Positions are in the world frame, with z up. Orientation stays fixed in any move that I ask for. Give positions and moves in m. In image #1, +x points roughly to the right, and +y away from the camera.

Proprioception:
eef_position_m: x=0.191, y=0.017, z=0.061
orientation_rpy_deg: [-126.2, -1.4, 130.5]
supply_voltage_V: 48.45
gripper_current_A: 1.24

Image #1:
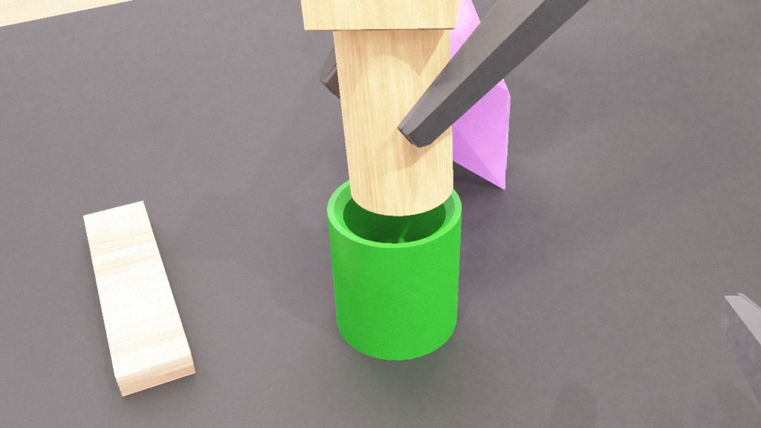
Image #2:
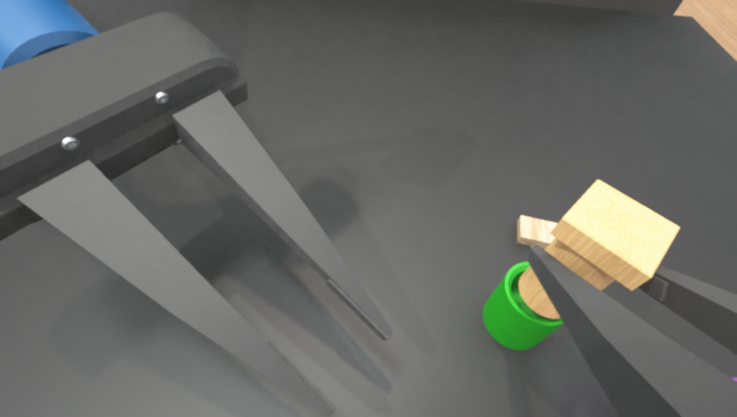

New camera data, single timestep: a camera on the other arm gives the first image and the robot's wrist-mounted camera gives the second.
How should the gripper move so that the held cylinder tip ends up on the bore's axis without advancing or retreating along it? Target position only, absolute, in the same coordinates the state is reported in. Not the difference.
x=0.189, y=0.015, z=0.061
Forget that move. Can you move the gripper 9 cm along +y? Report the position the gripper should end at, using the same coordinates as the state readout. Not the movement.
x=0.191, y=0.107, z=0.061
